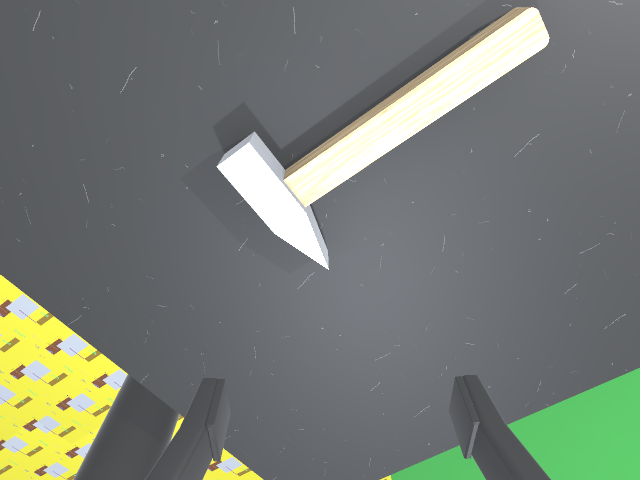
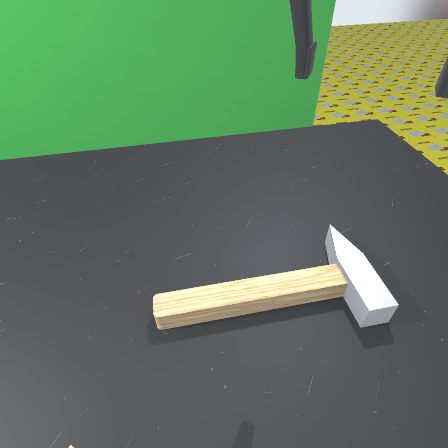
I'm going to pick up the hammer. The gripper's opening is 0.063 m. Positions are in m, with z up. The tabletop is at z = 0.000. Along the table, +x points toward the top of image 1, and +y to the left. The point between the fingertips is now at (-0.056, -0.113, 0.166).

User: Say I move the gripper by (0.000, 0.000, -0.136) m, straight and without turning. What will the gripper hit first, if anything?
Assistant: Nothing

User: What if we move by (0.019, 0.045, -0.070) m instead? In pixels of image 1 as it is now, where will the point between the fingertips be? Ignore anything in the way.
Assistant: (220, 225)
